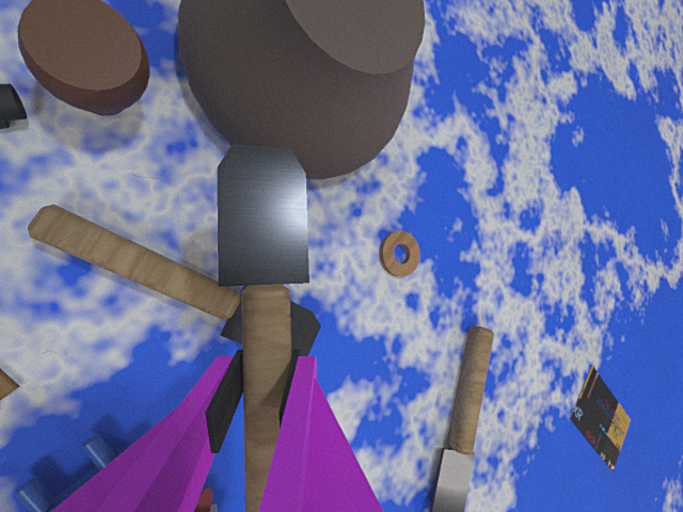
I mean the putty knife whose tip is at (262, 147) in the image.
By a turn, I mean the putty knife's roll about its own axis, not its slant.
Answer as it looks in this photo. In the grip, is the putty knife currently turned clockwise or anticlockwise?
clockwise
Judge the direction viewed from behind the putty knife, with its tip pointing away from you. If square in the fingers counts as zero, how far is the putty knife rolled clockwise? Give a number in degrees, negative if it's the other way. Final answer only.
19
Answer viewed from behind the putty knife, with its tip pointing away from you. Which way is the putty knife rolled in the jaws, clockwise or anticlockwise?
clockwise
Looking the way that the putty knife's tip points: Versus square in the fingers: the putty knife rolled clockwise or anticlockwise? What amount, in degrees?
clockwise, 19 degrees
